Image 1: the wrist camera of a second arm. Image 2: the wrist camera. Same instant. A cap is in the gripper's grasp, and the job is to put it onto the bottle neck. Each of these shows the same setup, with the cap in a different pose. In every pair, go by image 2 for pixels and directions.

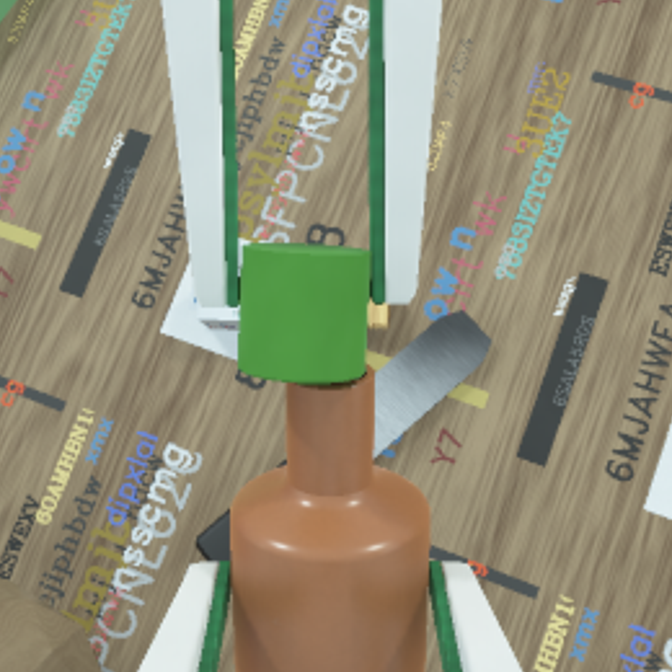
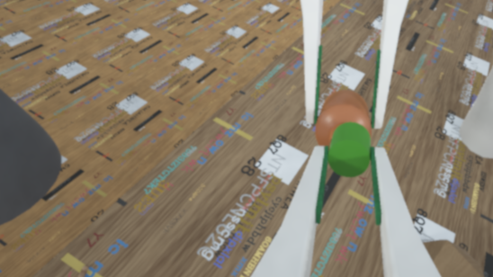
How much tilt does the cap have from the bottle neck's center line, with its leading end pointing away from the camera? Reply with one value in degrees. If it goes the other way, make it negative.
-10
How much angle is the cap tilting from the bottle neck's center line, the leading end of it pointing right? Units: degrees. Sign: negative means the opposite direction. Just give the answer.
3
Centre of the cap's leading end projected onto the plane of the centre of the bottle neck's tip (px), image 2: (351, 137)

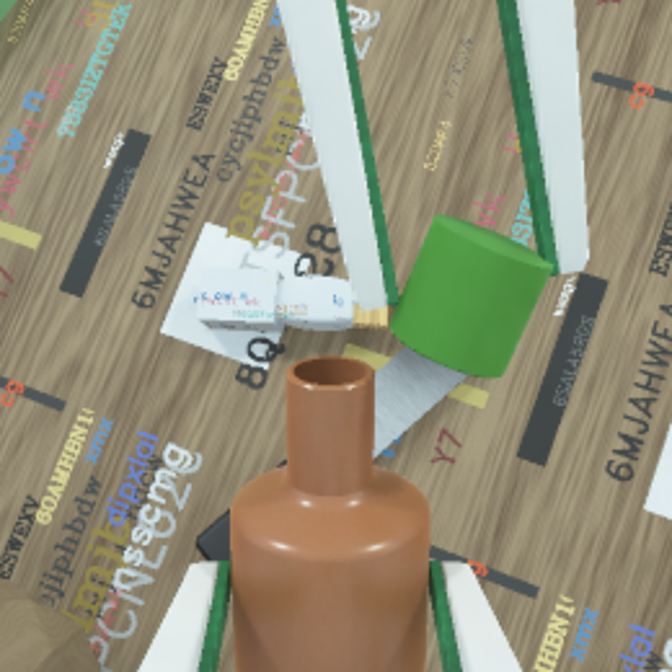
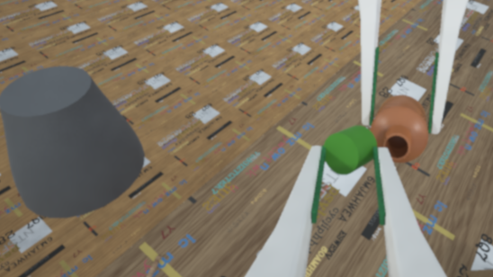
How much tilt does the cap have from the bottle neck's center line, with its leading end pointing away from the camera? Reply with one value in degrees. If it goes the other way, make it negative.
-7
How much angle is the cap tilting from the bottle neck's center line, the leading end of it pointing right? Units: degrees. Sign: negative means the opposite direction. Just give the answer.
20
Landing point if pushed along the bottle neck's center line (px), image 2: (361, 142)

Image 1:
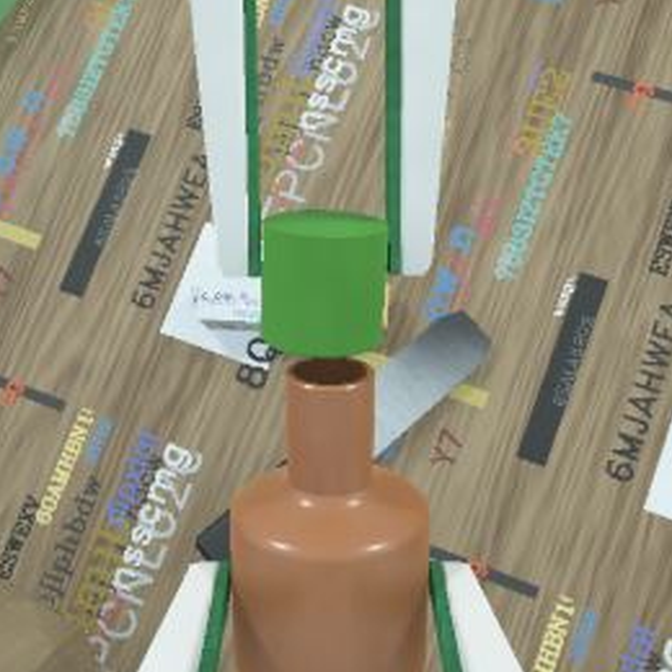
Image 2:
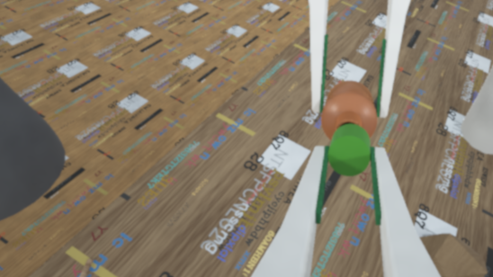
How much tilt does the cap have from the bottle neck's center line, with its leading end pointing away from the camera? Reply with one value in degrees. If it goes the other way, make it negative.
-1
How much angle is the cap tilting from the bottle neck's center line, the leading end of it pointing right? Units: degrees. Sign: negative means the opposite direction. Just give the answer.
2
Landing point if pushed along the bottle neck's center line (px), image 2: (350, 139)

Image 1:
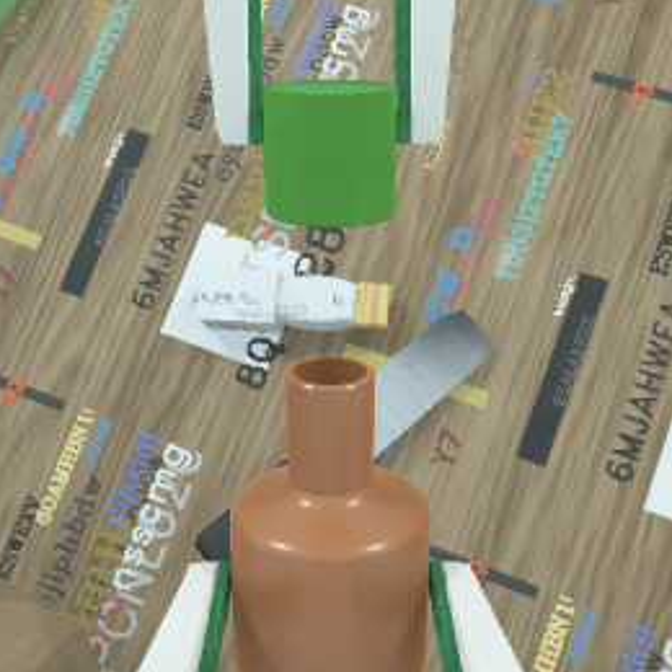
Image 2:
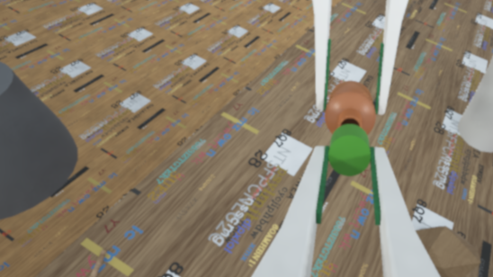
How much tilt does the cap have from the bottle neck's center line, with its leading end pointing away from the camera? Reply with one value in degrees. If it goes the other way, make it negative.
0
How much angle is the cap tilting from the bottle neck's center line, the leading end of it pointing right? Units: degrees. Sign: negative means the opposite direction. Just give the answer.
0
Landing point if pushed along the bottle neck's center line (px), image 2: (350, 127)
